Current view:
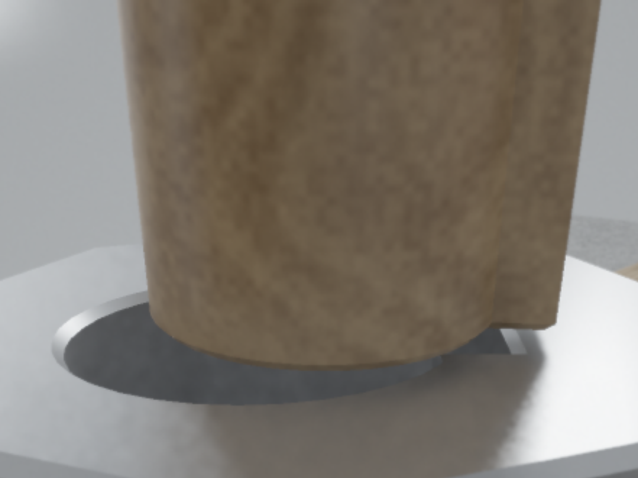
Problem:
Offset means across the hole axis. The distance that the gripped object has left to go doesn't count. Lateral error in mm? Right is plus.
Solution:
6.5 mm

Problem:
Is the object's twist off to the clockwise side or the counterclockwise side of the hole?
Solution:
clockwise

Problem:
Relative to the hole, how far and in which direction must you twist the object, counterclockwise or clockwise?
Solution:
Twist it 4° counterclockwise.

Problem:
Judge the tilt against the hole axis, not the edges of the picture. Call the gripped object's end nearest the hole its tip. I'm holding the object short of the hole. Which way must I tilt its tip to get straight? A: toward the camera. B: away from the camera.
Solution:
A

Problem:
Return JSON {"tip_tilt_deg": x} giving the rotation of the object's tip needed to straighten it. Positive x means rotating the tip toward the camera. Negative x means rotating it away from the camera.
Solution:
{"tip_tilt_deg": 2}
